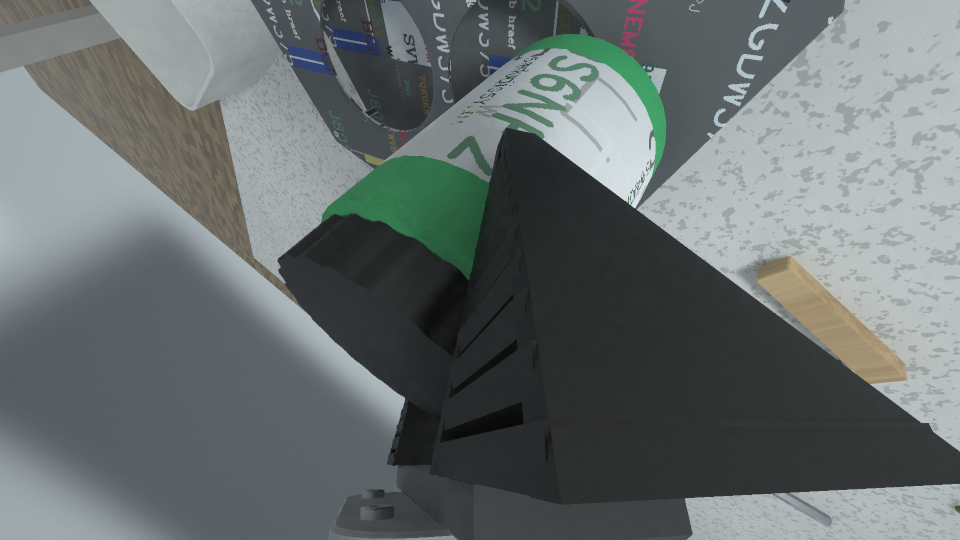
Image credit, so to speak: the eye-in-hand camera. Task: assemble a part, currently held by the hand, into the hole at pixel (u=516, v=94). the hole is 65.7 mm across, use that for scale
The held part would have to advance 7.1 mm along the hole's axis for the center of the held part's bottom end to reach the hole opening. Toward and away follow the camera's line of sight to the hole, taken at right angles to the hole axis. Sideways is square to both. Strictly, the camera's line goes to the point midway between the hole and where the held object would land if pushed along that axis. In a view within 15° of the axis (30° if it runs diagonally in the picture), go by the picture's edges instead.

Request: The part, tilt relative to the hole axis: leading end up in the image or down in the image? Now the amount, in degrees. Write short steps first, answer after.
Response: Leading end at [572, 131]
50 mm back along its center line: [502, 215]
If it were straight, that would be at [504, 209]
The difference has a component of 4.2 px down in the image
At about 3.48 px/mm, that's 4.2 / 3.48 = 1.2 mm
Its tail end leans asin(1.2 / 50) = 1° that way, so its leading end points up in the image
=> Up, 1°

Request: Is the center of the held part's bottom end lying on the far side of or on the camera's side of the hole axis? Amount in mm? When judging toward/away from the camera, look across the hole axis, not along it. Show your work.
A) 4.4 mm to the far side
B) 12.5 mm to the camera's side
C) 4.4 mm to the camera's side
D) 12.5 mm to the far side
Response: Leading end at [572, 131], hole at [516, 94]
Gap along the axis ≈ 7.1 mm
Pushed straight in, it lands at [579, 122]
Its miss has a component of 30.6 px towards the camera
Scale that way ≈ 2.44 px/mm
Offset = 30.6 / 2.44 = 12.5 mm
=> B

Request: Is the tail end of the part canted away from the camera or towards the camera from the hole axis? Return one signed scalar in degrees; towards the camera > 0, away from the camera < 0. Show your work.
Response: If it were straight, the part would be seen about 32° from end-on
It's seen about 35° from end-on
Its tail end leans 35 - 32 = 3° away from the camera, so its leading end points towards the camera
=> -3

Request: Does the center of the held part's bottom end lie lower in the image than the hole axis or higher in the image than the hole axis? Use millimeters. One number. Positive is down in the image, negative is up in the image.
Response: 23.8

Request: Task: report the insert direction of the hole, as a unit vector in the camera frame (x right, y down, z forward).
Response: [0.52, -0.65, 0.55]
